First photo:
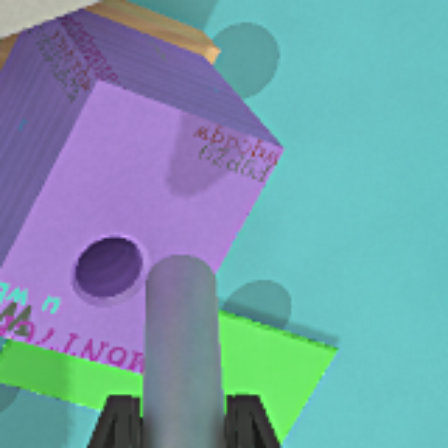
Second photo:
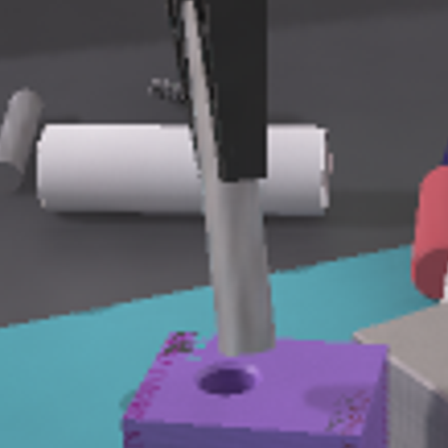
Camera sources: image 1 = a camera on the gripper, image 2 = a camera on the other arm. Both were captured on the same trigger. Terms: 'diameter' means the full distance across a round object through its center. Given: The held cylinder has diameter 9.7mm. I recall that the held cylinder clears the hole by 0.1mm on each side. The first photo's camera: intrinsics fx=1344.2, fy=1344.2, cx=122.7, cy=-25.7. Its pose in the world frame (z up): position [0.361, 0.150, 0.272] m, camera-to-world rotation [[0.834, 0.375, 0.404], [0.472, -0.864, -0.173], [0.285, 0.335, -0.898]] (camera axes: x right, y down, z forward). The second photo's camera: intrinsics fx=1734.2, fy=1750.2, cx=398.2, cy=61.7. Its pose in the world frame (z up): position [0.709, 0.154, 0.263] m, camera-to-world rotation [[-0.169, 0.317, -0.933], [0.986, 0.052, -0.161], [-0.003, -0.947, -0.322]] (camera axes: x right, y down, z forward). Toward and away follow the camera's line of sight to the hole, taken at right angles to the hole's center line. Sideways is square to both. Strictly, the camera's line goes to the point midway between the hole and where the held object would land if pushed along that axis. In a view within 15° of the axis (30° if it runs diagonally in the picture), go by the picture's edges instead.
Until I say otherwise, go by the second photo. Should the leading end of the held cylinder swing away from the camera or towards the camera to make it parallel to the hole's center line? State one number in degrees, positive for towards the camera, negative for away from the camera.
-18

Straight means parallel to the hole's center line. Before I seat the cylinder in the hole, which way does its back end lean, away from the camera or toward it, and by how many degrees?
Away from the camera, by 18 degrees.

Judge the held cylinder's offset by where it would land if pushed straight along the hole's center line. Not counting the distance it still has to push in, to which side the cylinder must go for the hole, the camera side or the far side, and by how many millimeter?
To the far side, 6.8 mm.

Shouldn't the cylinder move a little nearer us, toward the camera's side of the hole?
No

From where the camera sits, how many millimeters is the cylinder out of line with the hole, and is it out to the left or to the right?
3.6 mm, to the right

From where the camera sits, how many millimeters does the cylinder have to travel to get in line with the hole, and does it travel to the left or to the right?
3.6 mm, to the left
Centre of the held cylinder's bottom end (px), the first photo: (181, 285)
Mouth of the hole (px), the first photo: (111, 270)
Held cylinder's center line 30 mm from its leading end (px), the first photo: (183, 431)
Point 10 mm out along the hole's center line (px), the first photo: (131, 310)
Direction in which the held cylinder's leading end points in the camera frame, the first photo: [0.03, -0.34, 0.94]
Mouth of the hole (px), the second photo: (227, 378)
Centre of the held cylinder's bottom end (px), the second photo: (248, 349)
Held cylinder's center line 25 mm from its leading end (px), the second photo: (232, 199)
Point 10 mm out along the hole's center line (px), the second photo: (225, 325)
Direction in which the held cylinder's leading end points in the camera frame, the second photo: [0.10, 0.99, 0.02]
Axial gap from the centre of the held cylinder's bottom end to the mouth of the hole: 8.8 mm
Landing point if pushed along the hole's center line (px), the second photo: (249, 396)
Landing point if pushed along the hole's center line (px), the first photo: (161, 251)

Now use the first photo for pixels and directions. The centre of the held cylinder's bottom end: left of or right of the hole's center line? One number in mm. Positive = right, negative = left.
+7.5

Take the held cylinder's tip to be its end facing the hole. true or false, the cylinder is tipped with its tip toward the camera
false

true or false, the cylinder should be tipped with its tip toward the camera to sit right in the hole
true
